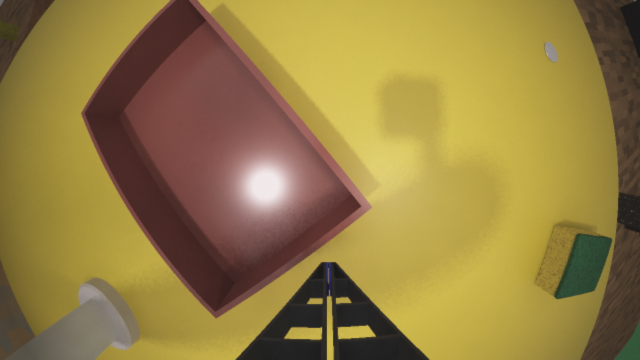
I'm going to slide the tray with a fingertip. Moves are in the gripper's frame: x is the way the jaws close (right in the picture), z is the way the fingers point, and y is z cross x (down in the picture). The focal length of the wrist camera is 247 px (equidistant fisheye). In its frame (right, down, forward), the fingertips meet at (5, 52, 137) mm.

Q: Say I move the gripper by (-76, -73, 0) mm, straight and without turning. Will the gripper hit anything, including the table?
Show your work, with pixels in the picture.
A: Path of the gripper's tip: (328, 269) to (195, 148)
Height above the table: 31 mm to 32 mm
After 9 mm, a finger hits the tray at (301, 260).
Answer: Yes.
